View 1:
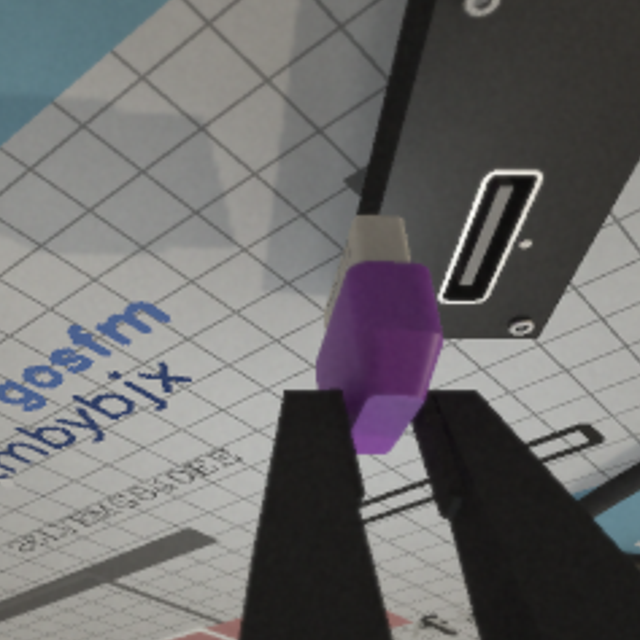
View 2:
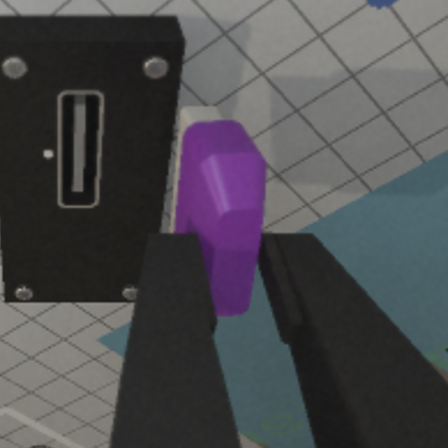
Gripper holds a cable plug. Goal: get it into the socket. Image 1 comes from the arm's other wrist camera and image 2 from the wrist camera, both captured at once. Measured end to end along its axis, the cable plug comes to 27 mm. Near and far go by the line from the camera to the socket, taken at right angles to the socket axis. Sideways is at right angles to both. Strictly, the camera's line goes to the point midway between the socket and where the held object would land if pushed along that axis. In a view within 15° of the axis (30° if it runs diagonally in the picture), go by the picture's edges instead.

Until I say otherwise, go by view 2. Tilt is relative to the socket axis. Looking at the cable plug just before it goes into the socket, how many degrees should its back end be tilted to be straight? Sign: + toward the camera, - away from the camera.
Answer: -8°
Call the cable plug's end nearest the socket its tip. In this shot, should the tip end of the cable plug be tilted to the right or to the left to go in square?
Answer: It should be tilted to the right.
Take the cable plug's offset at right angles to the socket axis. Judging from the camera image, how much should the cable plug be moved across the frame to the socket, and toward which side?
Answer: 23.1 mm toward the left
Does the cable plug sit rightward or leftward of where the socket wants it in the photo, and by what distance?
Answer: Rightward, 23.1 mm
